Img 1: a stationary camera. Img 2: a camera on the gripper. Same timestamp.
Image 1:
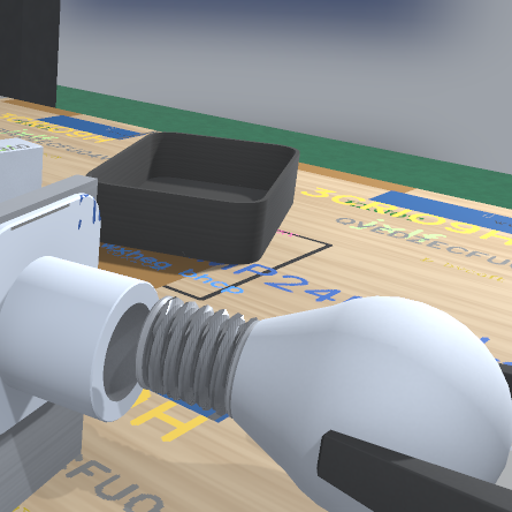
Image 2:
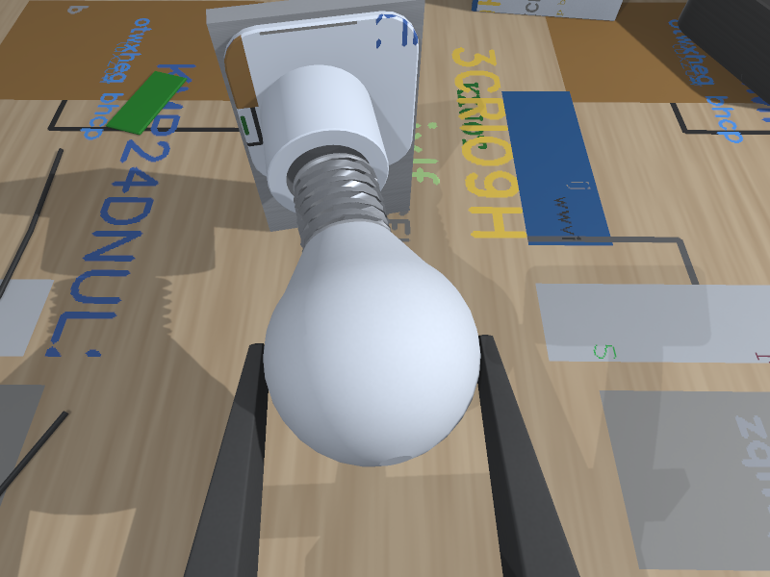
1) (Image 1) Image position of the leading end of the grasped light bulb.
[155, 341]

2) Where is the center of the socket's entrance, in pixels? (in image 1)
[128, 352]

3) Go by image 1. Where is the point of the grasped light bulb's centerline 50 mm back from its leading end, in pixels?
[351, 401]

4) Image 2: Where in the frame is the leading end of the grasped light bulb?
[334, 183]

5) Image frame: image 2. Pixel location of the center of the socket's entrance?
[329, 178]

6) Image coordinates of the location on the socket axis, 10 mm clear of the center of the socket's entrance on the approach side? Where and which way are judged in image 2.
[333, 201]

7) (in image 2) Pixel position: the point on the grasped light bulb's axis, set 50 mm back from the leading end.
[366, 328]

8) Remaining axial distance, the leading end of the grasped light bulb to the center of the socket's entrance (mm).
7.0 mm

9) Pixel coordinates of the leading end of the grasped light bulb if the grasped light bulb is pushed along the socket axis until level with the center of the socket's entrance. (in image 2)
[330, 166]

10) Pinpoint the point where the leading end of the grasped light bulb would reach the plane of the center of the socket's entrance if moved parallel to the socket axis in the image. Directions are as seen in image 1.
[131, 334]

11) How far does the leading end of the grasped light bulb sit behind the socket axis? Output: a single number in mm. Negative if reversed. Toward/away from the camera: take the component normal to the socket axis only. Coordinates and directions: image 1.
-1.4

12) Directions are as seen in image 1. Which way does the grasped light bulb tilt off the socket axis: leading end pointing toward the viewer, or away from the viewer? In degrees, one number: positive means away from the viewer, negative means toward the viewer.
-1

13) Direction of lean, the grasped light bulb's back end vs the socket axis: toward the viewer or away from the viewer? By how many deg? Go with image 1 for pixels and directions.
Away, 1 degree

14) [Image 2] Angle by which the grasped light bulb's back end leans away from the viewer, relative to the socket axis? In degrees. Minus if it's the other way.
1
